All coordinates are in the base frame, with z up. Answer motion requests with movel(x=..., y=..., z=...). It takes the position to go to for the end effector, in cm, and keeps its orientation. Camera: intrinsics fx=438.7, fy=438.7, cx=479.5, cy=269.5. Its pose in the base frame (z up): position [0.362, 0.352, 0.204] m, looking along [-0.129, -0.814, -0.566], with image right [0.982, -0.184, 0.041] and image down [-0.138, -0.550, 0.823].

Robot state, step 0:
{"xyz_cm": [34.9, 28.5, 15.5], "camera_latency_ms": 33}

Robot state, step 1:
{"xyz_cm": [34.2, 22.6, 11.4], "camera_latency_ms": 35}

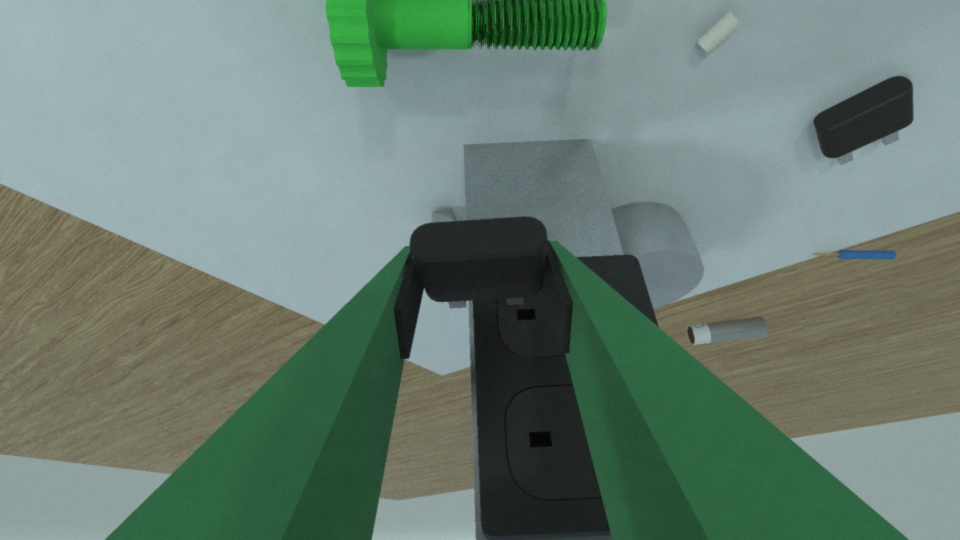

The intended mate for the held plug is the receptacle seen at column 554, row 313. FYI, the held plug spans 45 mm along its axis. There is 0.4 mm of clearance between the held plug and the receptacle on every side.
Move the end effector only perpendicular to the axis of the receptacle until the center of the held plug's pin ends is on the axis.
movel(x=36.8, y=22.2, z=11.9)
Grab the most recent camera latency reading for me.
35 ms
